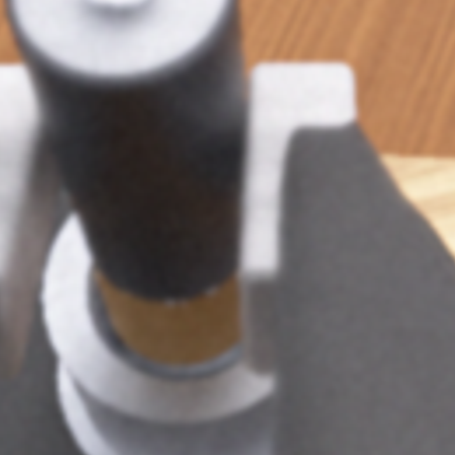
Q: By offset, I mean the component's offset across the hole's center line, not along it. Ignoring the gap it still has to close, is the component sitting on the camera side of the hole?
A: Yes
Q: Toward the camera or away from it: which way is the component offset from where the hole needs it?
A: Toward
